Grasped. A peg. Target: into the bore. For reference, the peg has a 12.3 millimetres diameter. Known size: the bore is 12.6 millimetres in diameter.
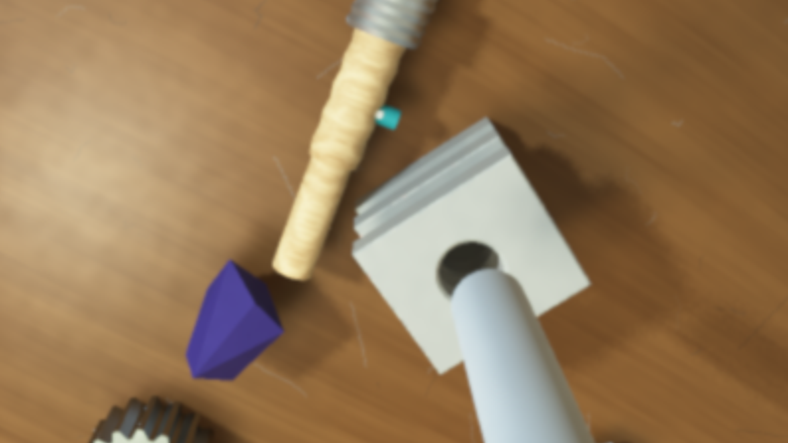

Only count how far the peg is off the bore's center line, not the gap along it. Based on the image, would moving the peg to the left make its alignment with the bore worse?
No

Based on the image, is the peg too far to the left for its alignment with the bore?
No

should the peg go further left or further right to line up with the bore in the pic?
further left

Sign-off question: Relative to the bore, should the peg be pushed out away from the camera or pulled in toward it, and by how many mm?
Out away from the camera, 5 mm
